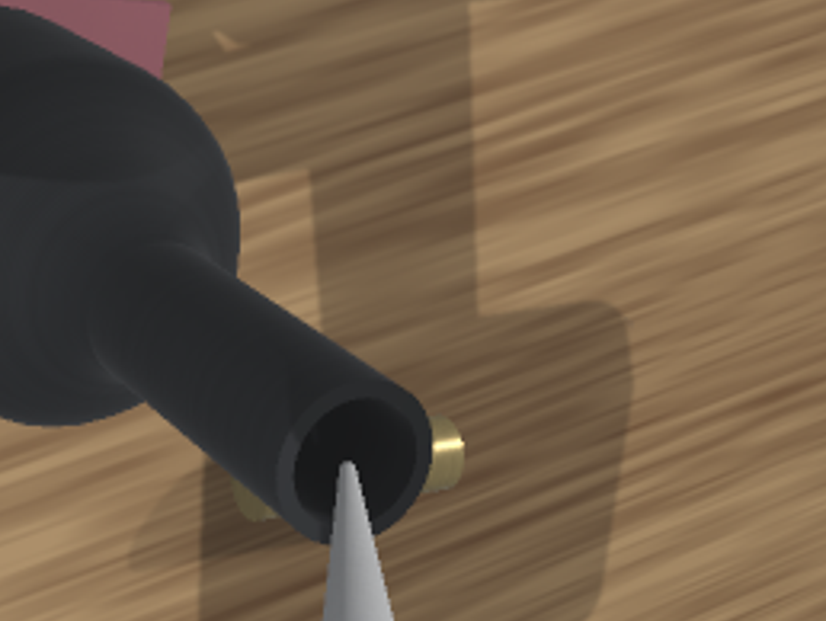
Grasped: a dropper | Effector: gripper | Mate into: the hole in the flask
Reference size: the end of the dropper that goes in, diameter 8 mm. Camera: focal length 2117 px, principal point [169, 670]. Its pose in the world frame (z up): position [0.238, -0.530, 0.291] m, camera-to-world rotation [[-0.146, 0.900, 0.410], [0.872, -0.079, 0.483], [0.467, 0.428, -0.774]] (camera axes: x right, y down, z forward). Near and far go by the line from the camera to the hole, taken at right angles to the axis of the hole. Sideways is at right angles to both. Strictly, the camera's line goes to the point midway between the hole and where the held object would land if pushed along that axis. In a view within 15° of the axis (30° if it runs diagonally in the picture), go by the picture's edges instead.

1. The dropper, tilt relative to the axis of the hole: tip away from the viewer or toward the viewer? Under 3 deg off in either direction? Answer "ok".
away
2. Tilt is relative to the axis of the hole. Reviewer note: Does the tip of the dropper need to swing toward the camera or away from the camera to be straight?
The tip needs to swing 21.5° toward the camera.
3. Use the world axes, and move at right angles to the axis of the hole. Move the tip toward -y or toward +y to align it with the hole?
+y
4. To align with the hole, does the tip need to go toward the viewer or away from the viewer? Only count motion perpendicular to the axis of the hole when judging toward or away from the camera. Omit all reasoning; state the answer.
away
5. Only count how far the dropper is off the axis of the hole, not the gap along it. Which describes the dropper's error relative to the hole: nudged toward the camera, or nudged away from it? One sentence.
It's nudged toward the camera.
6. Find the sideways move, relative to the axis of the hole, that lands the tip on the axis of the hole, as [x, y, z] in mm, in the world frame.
[2.1, 5.3, 0.4]
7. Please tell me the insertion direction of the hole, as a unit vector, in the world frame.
[0.00, 0.07, -1.00]
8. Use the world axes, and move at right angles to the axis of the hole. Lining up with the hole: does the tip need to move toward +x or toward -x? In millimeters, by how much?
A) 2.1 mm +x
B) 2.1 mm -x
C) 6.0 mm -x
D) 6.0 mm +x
A
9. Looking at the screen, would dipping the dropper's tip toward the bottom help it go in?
Yes
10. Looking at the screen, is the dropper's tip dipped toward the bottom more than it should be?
No
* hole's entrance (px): [355, 464]
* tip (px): [347, 469]
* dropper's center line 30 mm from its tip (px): [356, 596]
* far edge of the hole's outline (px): [399, 497]
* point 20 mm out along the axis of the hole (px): [454, 537]
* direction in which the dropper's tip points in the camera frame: [0.05, -0.45, 0.89]
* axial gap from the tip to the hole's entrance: 7.1 mm
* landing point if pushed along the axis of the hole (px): [314, 444]
